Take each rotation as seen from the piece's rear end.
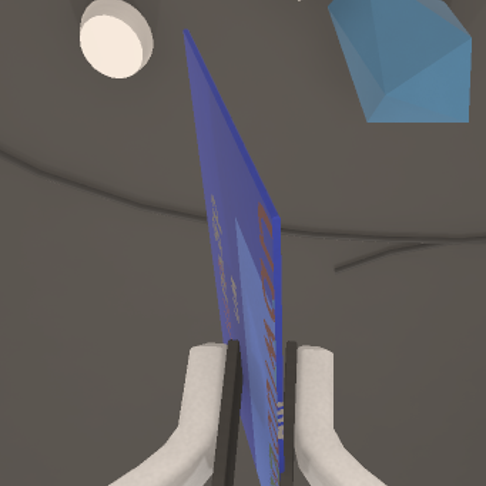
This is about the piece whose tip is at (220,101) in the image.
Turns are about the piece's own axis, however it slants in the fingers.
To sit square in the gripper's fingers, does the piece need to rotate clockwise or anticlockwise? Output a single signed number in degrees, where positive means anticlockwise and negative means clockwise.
18.6

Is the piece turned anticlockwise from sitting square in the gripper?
no
